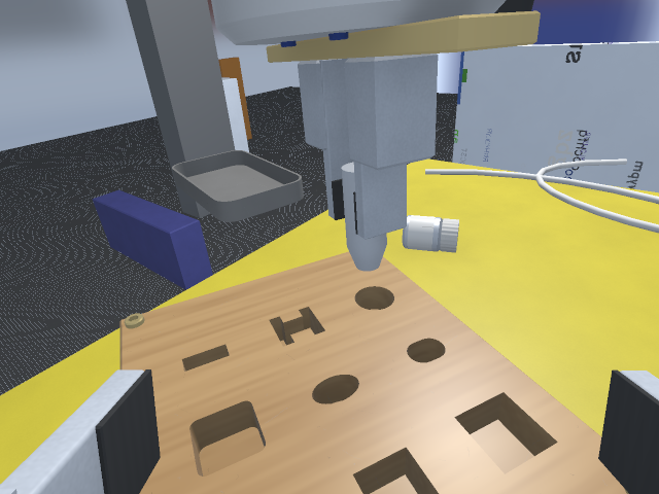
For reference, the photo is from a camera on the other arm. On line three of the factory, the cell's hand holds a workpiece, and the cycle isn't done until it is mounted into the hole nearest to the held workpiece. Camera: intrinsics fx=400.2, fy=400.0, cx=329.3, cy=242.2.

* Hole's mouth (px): (374, 297)
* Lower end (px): (367, 265)
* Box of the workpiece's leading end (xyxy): [356, 259, 379, 271]
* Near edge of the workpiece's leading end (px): (367, 271)
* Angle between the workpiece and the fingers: 0°
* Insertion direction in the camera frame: [0.07, 0.87, 0.48]
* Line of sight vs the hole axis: 53°
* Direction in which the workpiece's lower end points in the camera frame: [0.08, 0.90, 0.43]
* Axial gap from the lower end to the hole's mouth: 11.8 mm
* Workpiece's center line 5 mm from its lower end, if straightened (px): (367, 254)
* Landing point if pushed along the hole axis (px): (368, 290)

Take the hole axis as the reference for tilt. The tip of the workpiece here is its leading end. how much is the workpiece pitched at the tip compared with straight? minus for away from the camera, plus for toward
+3°

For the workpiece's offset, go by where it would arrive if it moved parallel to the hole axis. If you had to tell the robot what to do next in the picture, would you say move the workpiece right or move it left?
I'd say move it right.

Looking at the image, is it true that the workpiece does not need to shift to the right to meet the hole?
No

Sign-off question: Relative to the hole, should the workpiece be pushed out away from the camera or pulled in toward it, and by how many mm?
In toward the camera, 4.7 mm

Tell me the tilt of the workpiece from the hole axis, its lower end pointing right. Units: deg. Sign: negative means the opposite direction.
+1
